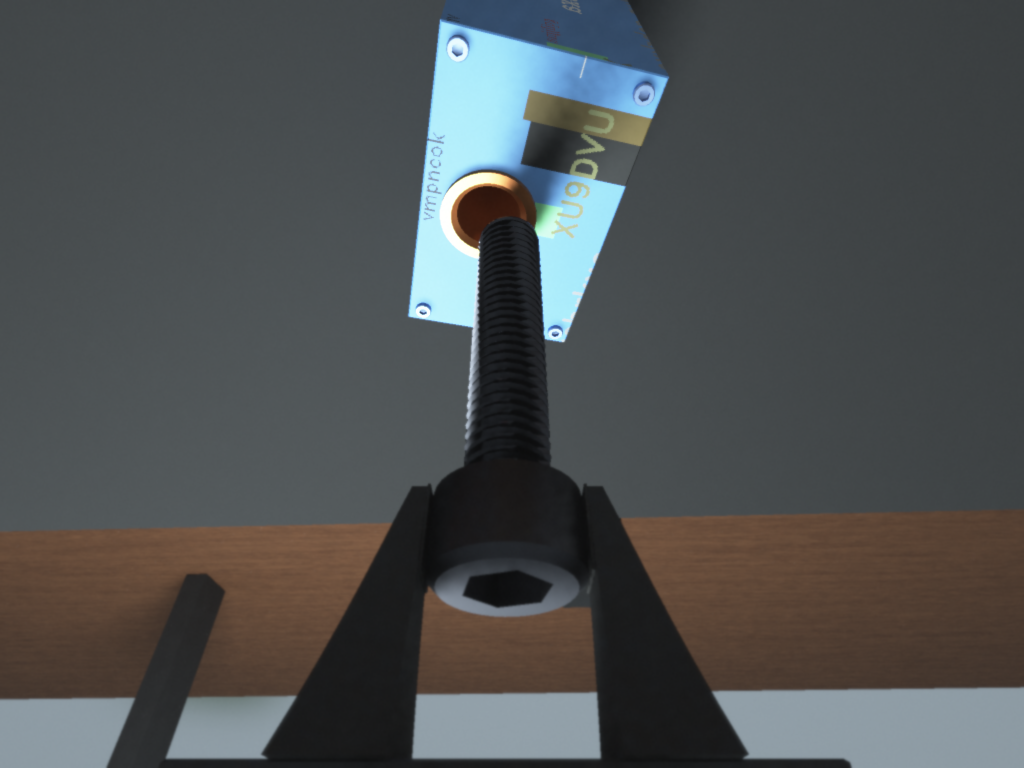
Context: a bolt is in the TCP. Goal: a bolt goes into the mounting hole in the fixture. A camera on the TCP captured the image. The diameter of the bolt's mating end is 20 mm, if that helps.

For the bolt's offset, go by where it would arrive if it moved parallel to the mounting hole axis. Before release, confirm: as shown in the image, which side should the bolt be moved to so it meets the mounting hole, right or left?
Left

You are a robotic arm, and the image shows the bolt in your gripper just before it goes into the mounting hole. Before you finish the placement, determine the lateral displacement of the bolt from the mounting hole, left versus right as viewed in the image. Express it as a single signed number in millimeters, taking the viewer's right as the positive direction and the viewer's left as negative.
+7.1 mm

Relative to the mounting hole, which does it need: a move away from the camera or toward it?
toward
